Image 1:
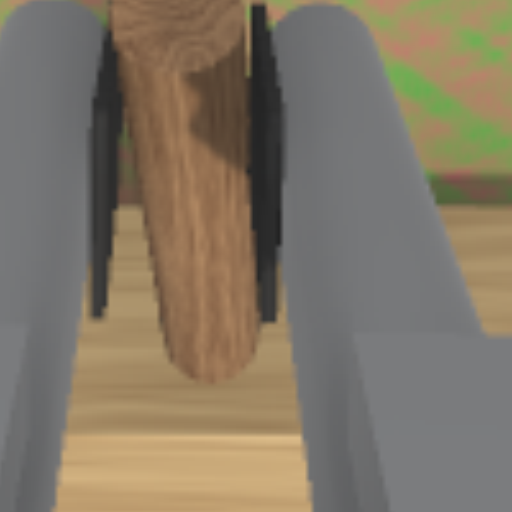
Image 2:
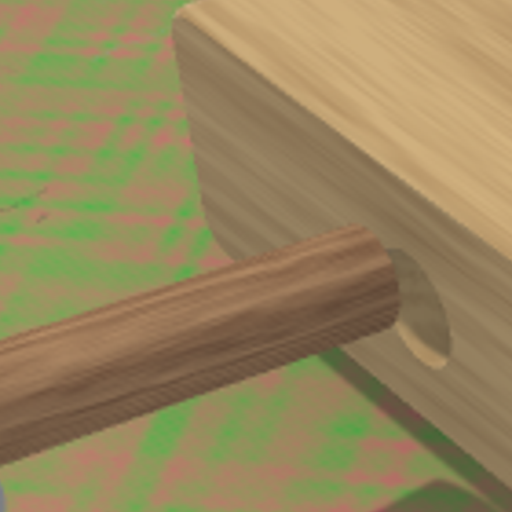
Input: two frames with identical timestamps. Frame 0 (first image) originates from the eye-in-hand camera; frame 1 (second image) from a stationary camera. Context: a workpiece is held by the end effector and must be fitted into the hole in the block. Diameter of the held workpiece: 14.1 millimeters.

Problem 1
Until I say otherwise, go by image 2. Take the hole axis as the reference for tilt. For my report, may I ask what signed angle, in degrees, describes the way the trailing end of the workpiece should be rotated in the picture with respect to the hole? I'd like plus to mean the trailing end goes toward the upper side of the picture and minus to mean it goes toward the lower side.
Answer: -4°
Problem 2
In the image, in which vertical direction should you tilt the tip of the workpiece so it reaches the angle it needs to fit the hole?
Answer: Up
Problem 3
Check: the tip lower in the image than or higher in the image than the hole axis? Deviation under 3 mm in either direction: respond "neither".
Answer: Higher
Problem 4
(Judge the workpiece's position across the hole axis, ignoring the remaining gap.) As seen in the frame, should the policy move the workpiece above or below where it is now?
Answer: Below
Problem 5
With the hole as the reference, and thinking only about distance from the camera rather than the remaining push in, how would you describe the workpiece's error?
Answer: Closer to the camera than the target
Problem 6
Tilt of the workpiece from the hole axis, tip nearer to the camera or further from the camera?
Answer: Further
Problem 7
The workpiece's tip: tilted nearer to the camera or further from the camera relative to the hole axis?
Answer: Further
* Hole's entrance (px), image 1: (211, 310)
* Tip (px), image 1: (211, 336)
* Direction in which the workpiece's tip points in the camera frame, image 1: [0.04, 0.58, 0.81]
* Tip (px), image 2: (368, 277)
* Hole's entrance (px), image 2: (414, 308)
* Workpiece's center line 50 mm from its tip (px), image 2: (19, 396)
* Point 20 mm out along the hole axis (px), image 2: (284, 366)
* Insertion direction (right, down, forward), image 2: [0.78, -0.42, 0.46]
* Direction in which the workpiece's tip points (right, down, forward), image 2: [0.75, -0.35, 0.55]
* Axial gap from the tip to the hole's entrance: 6 mm
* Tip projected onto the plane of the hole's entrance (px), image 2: (408, 259)
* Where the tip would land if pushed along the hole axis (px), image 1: (211, 356)
